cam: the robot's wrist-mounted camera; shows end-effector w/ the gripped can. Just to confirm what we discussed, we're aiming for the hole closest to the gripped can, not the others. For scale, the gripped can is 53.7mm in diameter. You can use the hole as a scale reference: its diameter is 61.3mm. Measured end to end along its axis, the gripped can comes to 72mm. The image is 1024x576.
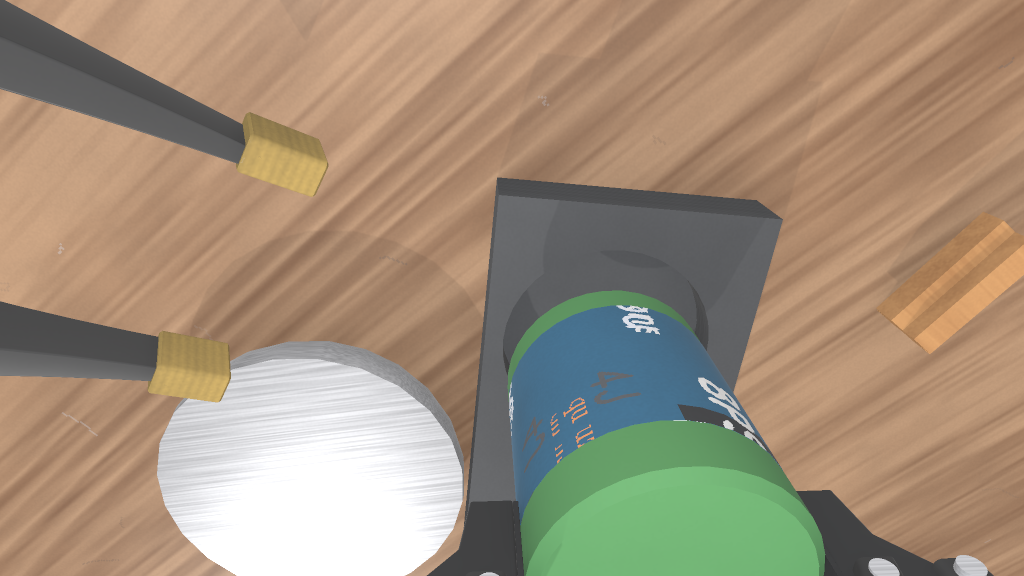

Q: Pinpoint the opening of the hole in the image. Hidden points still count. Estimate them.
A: (605, 346)
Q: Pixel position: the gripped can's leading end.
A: (604, 375)
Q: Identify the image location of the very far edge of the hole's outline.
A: (633, 425)
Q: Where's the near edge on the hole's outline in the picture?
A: (575, 257)
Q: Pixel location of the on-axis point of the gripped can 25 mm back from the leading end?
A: (622, 431)
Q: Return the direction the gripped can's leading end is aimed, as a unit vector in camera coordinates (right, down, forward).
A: [-0.04, -0.41, 0.91]
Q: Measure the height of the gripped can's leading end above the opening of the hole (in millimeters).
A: 14.3
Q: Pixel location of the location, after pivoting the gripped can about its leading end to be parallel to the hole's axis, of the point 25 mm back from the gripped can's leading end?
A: (622, 431)
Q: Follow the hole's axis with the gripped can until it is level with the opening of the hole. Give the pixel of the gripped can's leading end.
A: (595, 350)
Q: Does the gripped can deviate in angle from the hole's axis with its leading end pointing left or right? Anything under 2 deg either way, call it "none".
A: none
